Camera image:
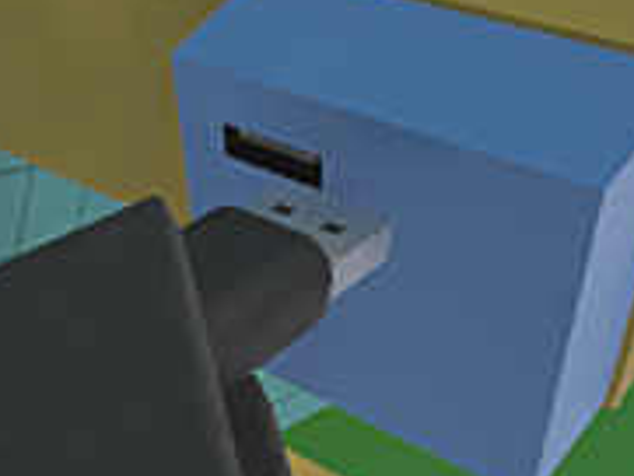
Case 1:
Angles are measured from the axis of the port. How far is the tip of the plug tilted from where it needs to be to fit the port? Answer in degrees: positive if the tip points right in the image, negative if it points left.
+9.6°

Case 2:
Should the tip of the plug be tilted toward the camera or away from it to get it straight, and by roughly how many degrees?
Toward the camera, 15.3°

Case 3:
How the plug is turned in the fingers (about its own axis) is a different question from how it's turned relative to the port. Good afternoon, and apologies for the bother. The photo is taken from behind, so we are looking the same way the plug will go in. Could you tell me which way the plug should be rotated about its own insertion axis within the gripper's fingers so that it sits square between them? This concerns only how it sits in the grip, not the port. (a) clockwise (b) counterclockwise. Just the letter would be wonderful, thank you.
b

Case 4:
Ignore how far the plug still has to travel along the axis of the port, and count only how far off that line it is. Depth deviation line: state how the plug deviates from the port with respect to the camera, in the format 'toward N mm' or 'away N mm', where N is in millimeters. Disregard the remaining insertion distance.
toward 7.9 mm

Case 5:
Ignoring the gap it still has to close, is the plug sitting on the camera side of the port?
Yes

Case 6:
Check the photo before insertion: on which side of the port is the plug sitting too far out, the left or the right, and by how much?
The right, 9.1 mm

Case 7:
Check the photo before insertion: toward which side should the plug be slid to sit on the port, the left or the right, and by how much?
The left, 9.1 mm

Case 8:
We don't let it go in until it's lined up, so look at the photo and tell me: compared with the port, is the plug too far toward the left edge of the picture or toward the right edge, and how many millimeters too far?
Toward the right edge, 9.1 mm
